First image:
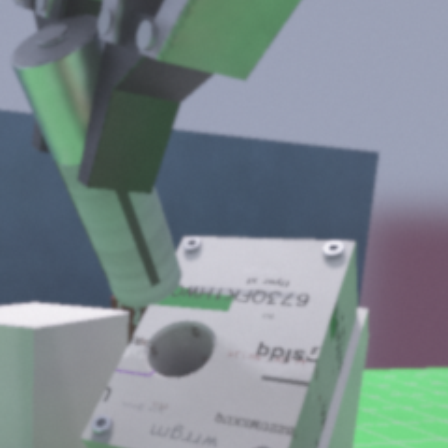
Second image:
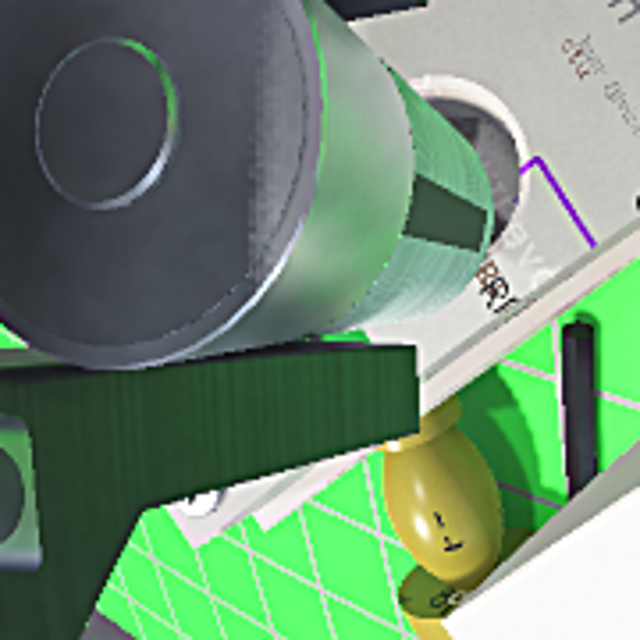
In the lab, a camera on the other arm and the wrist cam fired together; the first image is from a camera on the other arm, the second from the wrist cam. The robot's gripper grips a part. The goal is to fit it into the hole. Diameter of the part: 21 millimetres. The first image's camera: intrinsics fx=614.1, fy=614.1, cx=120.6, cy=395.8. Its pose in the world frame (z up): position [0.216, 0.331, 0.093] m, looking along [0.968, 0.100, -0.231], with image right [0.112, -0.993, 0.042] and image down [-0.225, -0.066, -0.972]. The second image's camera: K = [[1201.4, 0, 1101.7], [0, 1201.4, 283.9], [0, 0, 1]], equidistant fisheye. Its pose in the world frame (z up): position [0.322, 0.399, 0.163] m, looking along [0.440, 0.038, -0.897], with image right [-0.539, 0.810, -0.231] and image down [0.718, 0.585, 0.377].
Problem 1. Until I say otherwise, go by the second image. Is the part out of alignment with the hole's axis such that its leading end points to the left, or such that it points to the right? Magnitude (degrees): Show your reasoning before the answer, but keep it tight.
Leading end at (393, 214)
50 mm back along its center line: (242, 167)
If it were straight, that would be at (246, 157)
The difference has a component of 3.4 px to the left
At about 15.0 px/mm, that's 3.4 / 15.0 = 0.2 mm
Its back end leans asin(0.2 / 50) = 0° that way
=> 0°
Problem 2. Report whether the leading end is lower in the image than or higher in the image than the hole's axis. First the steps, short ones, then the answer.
Leading end at (393, 214), hole at (433, 176)
Gap along the axis ≈ 25.1 mm
Pushed straight in, it lands at (431, 229)
Its miss has a component of 52.8 px toward the bottom of the picture
Scale that way ≈ 8.45 px/mm
Offset = 52.8 / 8.45 = 6.2 mm
=> lower
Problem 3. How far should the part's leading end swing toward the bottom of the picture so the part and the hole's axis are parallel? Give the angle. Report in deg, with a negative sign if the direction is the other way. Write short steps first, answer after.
Leading end at (393, 214)
50 mm back along its center line: (242, 167)
If it were straight, that would be at (246, 157)
The difference has a component of 10.2 px toward the bottom of the picture
At about 17.09 px/mm, that's 10.2 / 17.09 = 0.6 mm
Its back end leans asin(0.6 / 50) = 1° that way, so its leading end points toward the top of the picture
=> +1
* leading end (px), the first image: (147, 282)
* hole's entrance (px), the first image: (179, 348)
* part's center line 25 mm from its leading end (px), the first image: (121, 213)
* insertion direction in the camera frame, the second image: [-0.39, 0.01, 0.92]
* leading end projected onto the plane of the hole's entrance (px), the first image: (169, 338)
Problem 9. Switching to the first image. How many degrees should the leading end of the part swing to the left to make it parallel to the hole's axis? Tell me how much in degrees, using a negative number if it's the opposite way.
0
